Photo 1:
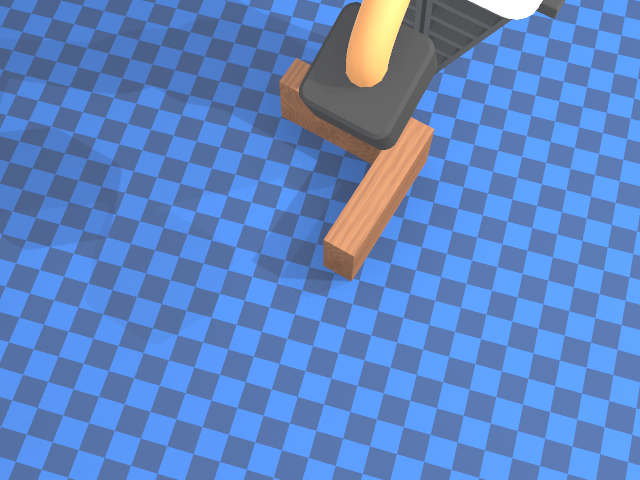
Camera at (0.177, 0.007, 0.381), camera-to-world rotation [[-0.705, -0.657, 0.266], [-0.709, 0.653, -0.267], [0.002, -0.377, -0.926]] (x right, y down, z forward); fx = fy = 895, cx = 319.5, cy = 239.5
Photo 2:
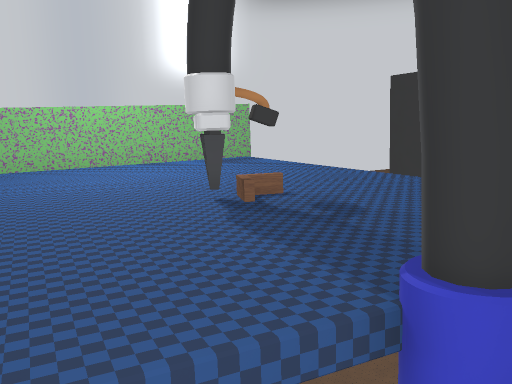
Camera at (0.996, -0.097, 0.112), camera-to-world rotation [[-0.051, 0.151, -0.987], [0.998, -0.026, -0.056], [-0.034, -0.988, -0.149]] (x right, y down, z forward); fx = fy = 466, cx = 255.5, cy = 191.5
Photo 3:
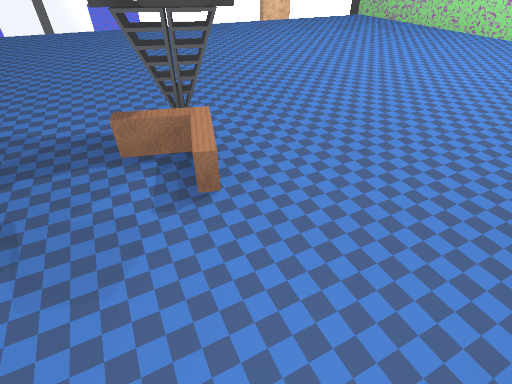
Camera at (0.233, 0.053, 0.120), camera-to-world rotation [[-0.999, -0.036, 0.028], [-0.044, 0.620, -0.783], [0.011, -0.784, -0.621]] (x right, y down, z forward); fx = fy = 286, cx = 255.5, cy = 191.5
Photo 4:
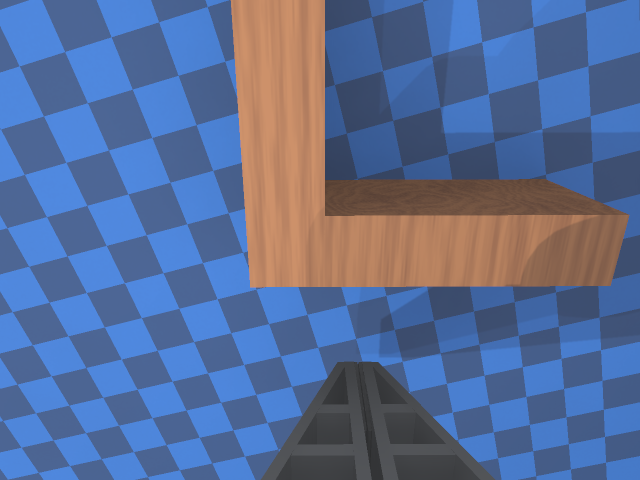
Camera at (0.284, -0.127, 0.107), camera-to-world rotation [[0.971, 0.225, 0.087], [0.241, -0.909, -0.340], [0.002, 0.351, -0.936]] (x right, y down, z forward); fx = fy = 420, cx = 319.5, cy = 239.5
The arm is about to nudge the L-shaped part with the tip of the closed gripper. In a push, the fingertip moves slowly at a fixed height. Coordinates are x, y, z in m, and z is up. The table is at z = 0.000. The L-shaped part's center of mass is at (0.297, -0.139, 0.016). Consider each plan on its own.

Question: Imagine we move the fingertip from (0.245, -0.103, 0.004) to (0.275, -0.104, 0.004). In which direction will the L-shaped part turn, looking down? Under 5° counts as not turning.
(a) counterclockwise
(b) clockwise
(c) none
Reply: b

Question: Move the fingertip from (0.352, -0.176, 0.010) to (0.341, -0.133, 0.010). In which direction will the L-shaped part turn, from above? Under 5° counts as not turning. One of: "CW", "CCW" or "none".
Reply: CCW

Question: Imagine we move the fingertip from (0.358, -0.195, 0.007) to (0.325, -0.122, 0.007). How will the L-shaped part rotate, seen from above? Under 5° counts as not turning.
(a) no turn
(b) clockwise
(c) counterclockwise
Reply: c

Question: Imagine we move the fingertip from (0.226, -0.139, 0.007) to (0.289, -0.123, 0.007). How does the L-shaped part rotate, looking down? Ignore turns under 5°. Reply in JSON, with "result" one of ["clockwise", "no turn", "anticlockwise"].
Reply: {"result": "clockwise"}

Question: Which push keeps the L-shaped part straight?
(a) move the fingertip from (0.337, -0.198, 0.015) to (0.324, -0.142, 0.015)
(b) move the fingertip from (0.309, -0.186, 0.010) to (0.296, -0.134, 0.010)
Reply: (b)
